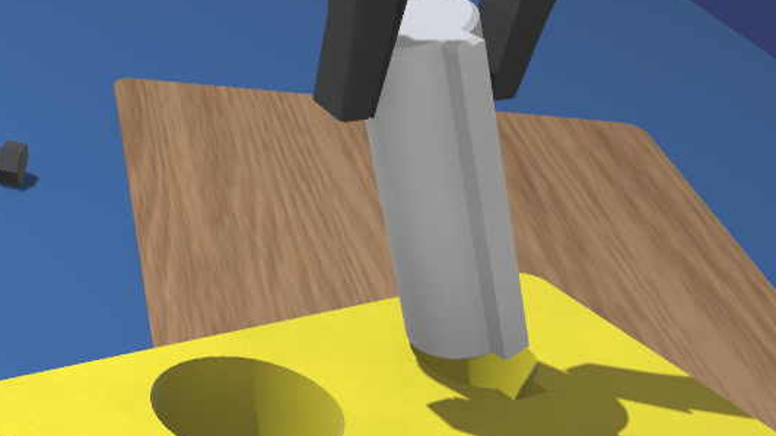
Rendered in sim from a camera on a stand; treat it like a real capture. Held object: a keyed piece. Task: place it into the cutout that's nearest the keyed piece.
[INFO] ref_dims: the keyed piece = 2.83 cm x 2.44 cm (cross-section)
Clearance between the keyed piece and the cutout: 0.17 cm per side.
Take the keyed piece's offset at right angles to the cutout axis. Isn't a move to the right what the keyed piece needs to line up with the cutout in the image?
Yes
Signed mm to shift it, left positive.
-3.2 mm
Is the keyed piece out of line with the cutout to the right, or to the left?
left
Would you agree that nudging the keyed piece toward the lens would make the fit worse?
Yes
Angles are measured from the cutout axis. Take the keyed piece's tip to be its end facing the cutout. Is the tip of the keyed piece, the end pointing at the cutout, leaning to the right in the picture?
Yes
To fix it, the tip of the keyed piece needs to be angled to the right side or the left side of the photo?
It needs to be angled to the left side.
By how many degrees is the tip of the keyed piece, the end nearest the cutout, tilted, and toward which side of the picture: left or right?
18° to the right
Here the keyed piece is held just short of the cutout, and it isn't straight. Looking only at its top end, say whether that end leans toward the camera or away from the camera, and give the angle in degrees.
Toward the camera, 12°
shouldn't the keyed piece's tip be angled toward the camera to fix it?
yes
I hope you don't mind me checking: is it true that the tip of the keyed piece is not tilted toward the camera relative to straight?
Yes
